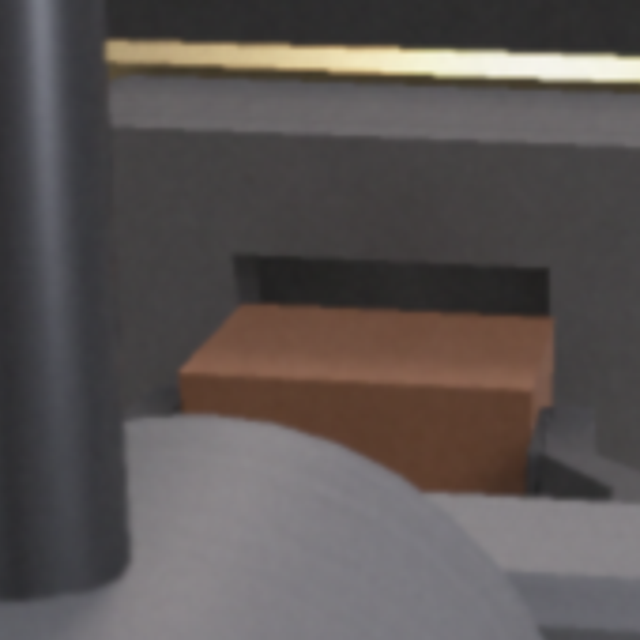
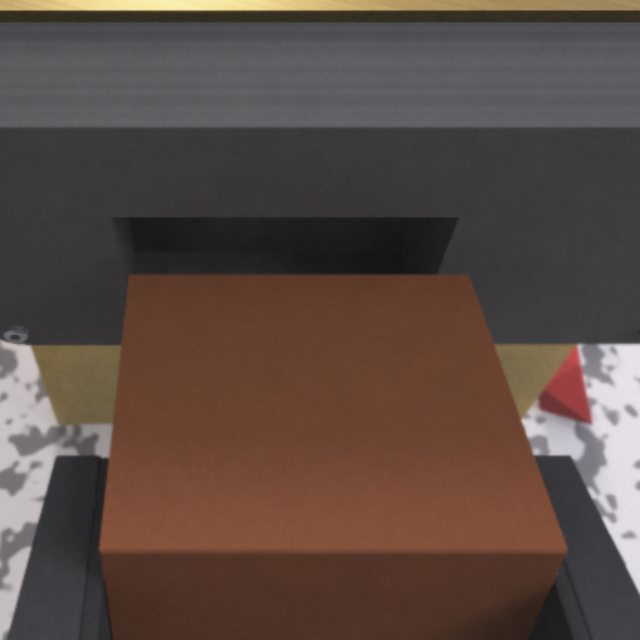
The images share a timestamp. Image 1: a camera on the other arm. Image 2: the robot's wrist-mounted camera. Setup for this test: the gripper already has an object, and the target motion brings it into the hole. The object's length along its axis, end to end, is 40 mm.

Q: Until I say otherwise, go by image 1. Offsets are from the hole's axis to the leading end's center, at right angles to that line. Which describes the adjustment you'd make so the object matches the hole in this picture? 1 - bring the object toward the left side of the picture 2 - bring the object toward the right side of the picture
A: 1
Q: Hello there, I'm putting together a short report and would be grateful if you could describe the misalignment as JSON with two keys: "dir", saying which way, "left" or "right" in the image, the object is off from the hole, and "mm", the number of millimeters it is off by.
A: {"dir": "right", "mm": 3.0}
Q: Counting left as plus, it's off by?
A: -3.0 mm
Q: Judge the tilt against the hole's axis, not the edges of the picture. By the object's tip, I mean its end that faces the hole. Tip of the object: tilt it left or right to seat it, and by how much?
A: Left by 4°
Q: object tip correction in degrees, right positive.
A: -4
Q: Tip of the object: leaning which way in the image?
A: Right
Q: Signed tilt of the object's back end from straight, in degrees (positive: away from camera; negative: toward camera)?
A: -14°
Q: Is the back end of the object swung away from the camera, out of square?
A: No
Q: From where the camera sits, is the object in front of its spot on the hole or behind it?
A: behind
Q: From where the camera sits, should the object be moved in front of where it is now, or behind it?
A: in front
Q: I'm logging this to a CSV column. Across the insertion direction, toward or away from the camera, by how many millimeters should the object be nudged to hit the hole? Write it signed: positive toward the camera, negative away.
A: 3.5
